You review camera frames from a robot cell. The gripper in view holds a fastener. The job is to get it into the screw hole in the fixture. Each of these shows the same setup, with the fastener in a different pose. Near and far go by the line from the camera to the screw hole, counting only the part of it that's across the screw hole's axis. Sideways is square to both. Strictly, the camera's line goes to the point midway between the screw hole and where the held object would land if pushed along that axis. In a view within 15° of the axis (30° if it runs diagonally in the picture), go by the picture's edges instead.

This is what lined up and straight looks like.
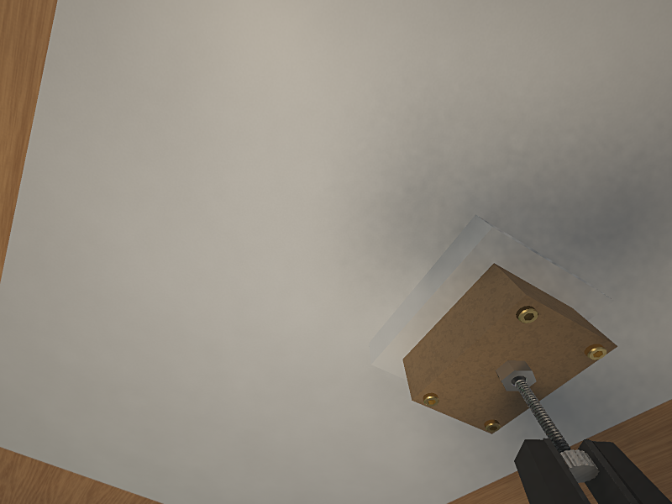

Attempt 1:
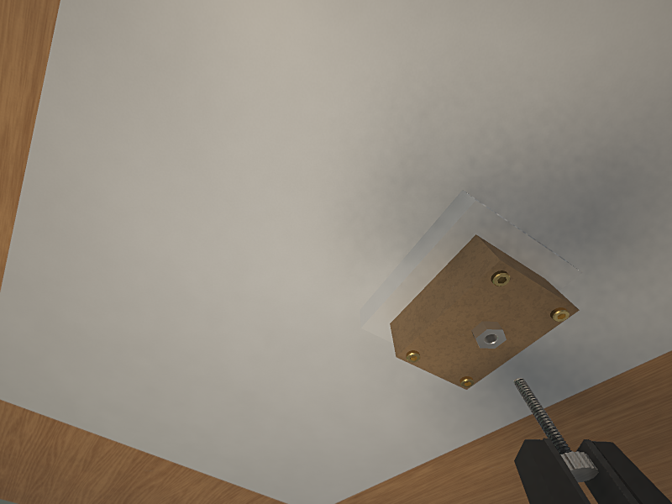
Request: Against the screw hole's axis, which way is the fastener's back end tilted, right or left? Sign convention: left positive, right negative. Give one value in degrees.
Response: -2

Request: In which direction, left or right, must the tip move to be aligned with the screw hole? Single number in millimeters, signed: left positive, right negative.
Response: 0.9

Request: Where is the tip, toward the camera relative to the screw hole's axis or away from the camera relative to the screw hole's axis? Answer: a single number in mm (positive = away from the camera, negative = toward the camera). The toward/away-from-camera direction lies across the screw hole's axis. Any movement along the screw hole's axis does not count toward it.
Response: 4.0

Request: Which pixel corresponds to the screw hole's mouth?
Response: (491, 339)

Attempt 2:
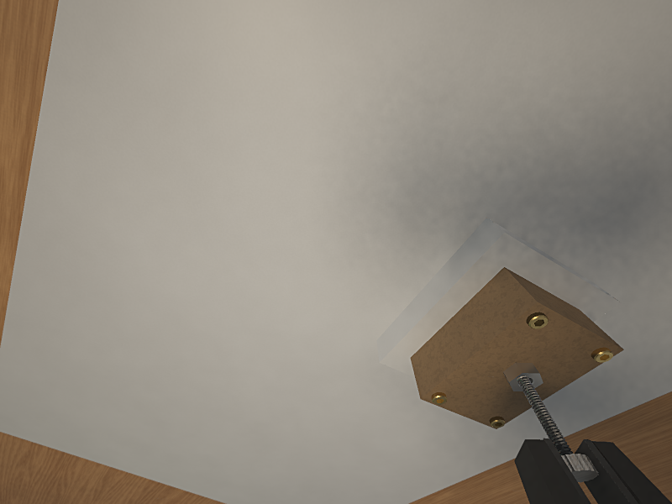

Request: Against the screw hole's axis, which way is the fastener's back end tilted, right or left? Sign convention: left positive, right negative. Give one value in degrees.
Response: 2

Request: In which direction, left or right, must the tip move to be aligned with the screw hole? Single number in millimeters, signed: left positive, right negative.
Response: -0.4

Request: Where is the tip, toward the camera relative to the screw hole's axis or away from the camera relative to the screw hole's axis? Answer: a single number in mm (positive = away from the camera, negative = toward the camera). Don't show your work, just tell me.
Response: -7.5

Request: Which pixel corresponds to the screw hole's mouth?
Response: (526, 382)

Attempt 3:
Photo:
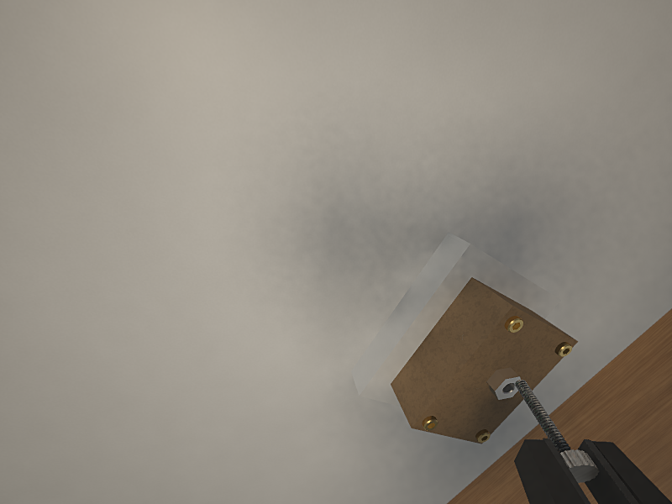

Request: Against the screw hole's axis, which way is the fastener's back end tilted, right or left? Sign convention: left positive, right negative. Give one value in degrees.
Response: 13

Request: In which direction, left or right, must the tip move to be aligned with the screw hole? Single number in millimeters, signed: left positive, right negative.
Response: 4.4

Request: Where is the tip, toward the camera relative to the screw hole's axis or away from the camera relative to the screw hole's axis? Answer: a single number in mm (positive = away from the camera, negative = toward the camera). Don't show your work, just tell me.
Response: -4.6

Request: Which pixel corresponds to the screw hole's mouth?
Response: (509, 388)

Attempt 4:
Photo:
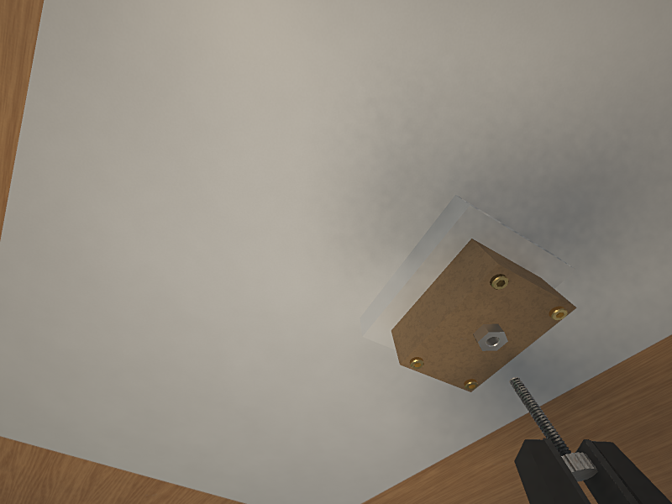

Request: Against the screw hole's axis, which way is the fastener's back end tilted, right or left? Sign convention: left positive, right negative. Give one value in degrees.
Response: -1

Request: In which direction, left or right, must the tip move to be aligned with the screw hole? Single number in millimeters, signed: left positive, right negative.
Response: -1.3

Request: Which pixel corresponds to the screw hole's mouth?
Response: (492, 341)

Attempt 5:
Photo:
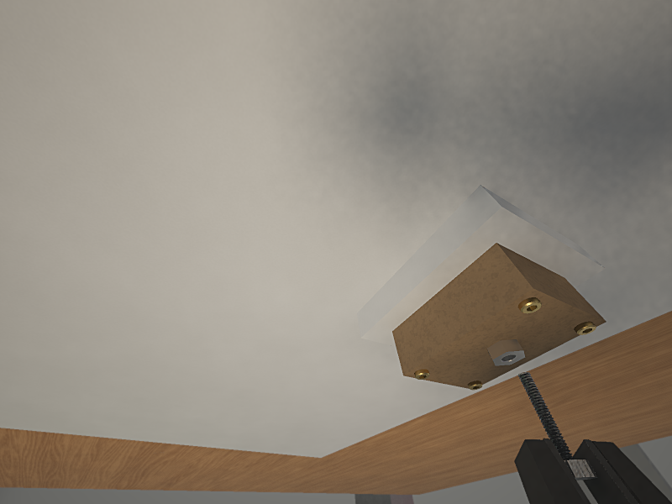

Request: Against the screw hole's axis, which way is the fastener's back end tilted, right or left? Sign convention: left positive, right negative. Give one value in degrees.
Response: 4

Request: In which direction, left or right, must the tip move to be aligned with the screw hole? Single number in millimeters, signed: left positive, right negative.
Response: 1.7

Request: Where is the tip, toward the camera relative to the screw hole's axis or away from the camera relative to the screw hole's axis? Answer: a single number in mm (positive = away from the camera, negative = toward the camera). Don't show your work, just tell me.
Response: -1.8

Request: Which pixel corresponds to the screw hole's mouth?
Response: (509, 358)

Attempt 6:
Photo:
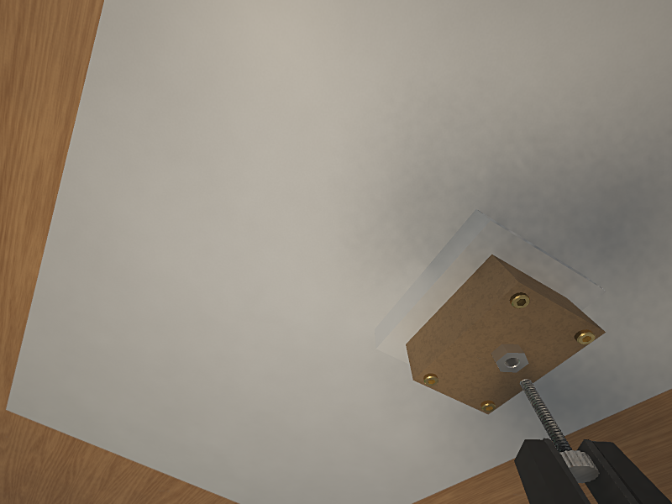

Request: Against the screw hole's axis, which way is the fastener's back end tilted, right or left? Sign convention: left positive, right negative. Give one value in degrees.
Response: 2

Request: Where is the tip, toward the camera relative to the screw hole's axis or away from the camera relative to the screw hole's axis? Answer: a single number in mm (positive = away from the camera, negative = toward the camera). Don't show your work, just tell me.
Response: -1.6

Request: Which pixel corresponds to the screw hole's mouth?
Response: (512, 362)

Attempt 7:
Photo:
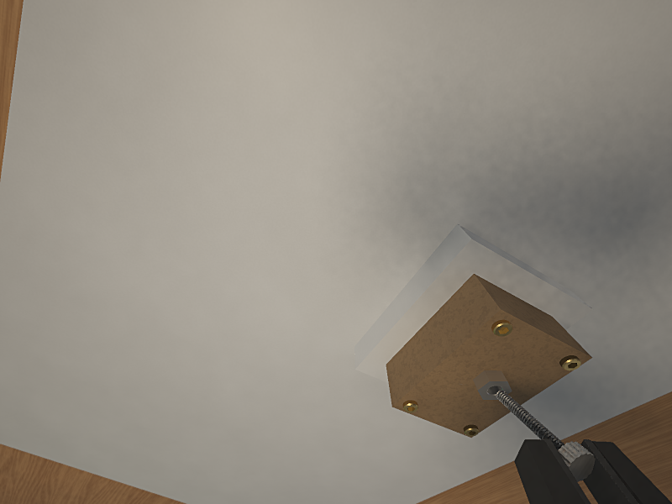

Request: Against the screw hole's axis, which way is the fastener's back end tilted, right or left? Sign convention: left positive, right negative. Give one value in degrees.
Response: -20

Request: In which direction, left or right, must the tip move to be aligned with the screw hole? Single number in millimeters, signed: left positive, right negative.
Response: 1.1

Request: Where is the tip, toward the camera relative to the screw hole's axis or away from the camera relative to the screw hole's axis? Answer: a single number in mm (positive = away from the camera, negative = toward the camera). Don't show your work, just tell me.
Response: 1.4

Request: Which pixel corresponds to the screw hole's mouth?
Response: (494, 390)
